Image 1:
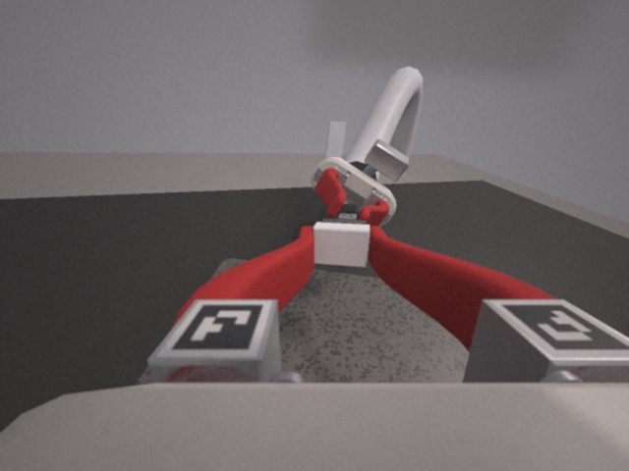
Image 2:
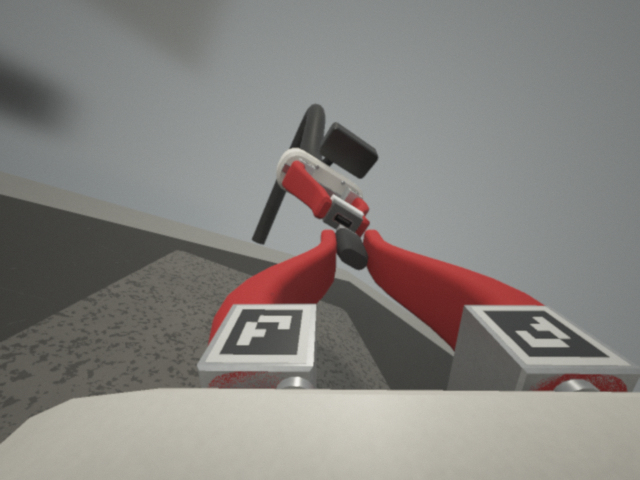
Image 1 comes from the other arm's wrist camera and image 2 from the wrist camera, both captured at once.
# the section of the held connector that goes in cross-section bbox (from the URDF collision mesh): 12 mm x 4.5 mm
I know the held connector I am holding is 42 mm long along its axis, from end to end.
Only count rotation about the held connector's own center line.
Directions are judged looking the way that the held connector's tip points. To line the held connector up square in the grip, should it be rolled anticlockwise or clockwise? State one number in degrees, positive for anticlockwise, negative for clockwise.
31
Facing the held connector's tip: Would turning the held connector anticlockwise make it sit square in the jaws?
no
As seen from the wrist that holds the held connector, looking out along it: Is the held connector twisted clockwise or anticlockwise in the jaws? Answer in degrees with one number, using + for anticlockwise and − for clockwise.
-31
